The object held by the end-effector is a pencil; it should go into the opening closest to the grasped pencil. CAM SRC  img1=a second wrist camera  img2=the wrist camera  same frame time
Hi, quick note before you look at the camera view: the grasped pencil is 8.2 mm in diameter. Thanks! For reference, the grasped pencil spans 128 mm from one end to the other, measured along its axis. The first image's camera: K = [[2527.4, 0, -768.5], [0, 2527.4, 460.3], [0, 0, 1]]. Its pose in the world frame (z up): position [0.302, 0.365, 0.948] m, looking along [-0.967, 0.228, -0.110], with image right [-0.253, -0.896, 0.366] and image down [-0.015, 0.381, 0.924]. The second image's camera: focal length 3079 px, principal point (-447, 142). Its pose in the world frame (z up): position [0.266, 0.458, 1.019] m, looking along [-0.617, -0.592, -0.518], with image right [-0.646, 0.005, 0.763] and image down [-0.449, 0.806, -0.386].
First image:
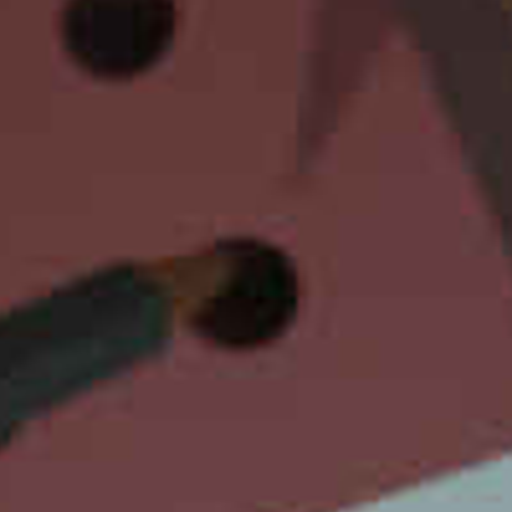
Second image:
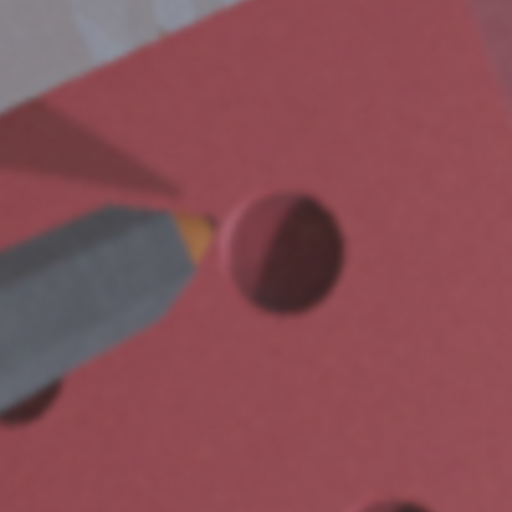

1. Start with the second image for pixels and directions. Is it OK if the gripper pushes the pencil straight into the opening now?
Not yet. Swing the pencil's rear end 10° toward the top of the picture and 11° further from the camera, pivoting on its leading end. Move the pencil 1.2 mm toward the bottom of the picture and 3.4 mm nearer to the camera. Then guide it straight in.
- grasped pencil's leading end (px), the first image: (245, 253)
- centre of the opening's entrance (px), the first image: (239, 292)
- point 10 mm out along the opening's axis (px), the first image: (203, 303)
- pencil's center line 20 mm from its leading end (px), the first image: (111, 319)
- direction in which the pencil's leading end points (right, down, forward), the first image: [0.72, -0.28, 0.63]
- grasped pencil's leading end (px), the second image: (212, 223)
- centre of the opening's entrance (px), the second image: (281, 252)
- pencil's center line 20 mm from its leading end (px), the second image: (129, 264)
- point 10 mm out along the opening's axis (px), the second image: (222, 242)
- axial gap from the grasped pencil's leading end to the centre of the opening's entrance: 4.7 mm
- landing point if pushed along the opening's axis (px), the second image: (240, 228)
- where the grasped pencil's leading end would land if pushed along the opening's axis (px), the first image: (261, 249)
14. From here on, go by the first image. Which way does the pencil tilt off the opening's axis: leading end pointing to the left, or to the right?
right
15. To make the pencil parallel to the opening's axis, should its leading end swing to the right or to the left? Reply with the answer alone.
left
